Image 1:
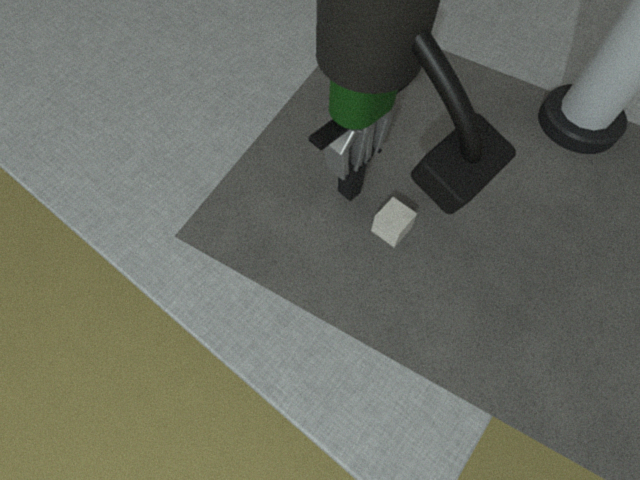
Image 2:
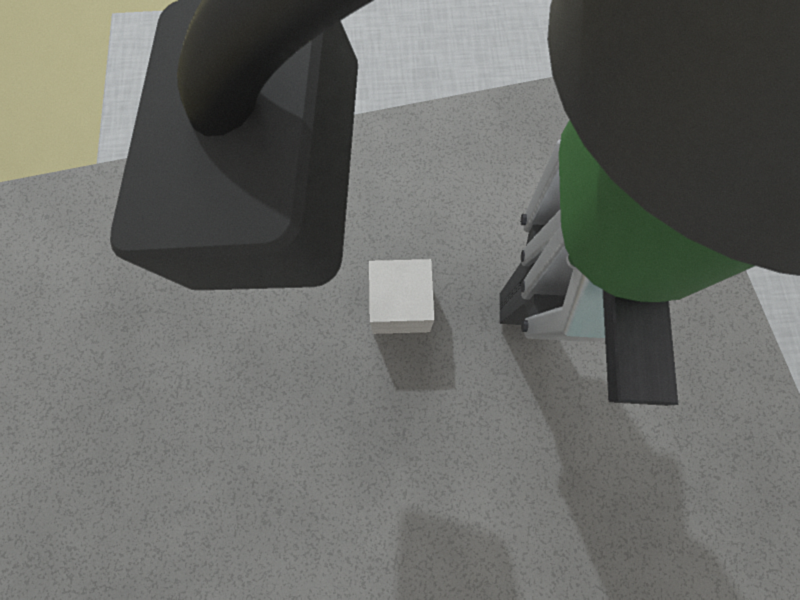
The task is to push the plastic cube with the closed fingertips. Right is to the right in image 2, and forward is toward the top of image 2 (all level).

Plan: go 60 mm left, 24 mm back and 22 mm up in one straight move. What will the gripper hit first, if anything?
The plastic cube
